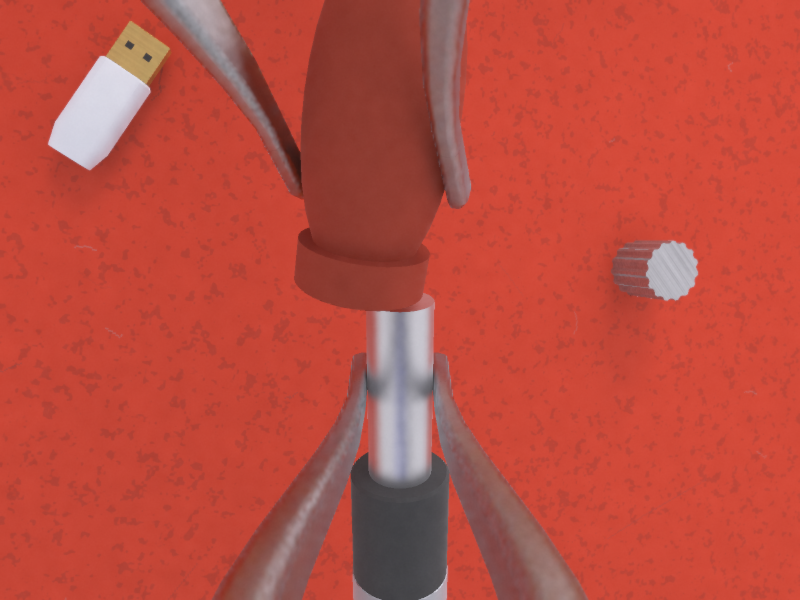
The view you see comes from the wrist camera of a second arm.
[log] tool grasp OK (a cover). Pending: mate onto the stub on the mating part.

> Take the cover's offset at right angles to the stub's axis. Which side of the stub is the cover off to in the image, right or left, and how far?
Left, 7.8 mm
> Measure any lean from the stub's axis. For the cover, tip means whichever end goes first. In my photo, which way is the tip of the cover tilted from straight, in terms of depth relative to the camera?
Away from the camera
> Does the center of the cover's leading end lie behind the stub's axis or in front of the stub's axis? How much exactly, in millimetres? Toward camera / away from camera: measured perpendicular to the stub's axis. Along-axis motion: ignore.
In front, 4.1 mm
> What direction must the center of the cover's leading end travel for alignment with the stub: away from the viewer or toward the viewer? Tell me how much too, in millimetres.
Away, 4.1 mm
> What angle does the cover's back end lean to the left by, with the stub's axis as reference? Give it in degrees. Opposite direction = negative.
-9
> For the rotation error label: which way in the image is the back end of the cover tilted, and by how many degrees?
Right, 9°
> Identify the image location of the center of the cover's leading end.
[359, 285]
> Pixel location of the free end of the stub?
[399, 300]
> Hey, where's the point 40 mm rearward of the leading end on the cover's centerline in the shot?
[389, 59]
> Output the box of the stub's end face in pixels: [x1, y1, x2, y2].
[365, 290, 434, 312]
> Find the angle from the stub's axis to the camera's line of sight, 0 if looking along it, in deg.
71°
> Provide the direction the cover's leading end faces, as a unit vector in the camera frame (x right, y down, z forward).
[-0.15, 0.92, 0.37]
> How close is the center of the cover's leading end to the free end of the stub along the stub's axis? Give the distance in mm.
4.5 mm
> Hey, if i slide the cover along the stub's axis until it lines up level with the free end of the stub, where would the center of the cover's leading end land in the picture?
[359, 308]
